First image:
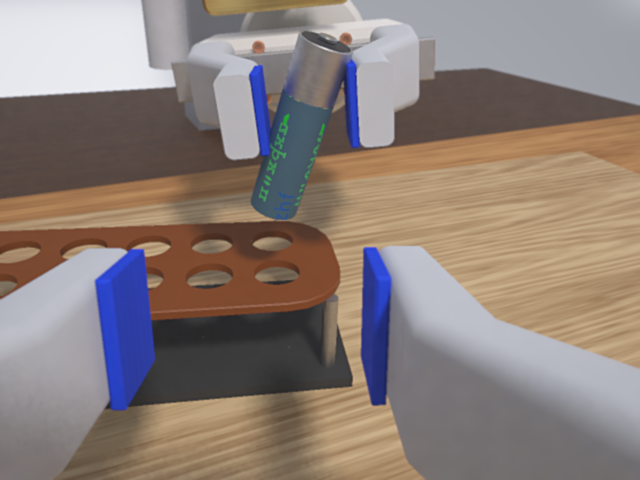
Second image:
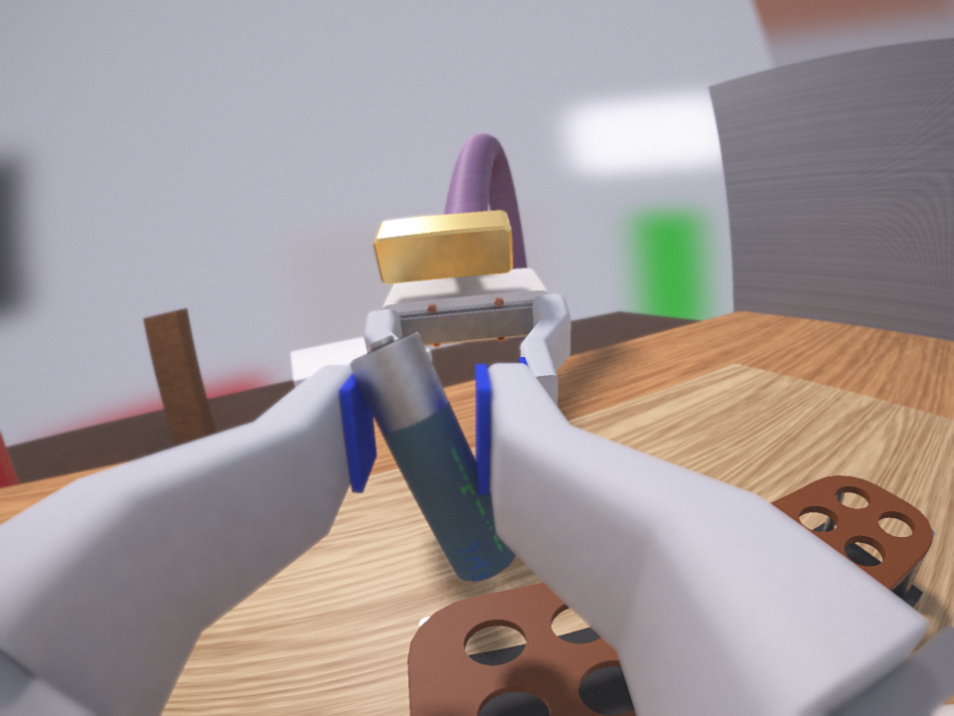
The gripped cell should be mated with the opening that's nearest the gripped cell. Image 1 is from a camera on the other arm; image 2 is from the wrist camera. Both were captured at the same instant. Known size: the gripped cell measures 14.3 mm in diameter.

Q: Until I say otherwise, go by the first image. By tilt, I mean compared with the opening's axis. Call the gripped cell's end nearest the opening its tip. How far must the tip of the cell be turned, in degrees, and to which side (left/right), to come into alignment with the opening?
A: 16 degrees, right
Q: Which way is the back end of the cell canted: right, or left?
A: It's canted right.
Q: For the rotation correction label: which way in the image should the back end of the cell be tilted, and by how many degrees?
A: Left, 16°
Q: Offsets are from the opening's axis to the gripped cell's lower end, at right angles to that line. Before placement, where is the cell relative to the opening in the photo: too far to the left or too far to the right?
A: It's too far to the left.
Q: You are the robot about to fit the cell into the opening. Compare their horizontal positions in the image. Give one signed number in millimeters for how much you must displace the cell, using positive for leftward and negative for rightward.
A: -0.9 mm
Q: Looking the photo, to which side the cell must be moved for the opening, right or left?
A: Right
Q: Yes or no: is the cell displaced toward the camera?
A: Yes
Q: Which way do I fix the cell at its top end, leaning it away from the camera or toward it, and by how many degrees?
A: Away from the camera, 7°
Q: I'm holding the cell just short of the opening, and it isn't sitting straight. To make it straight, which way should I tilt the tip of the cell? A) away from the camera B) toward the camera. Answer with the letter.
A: B
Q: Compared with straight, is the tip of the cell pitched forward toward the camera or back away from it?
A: The tip is pitched back away from the camera.
